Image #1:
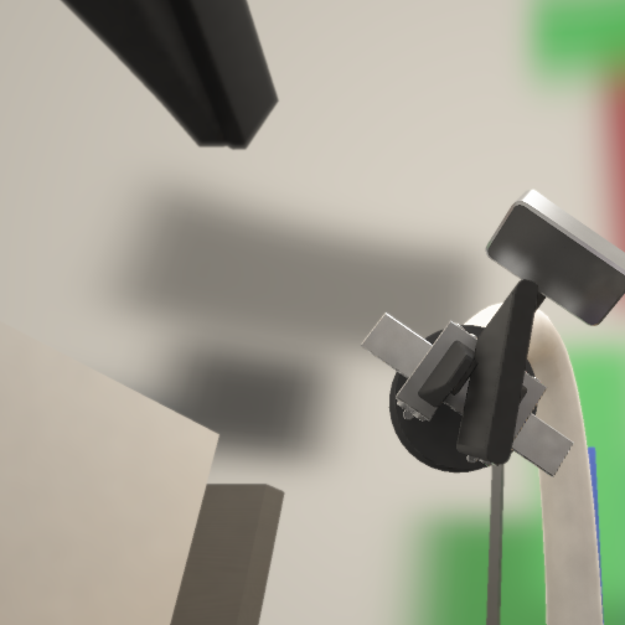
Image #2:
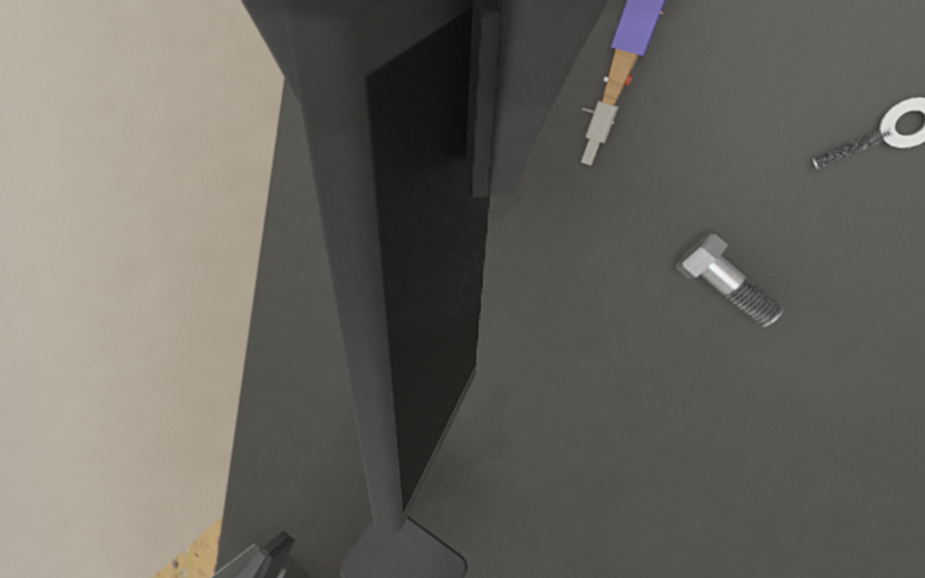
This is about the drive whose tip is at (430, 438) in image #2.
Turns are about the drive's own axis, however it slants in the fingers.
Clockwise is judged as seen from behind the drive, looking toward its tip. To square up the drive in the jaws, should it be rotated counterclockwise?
yes

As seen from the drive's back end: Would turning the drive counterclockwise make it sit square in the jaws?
yes
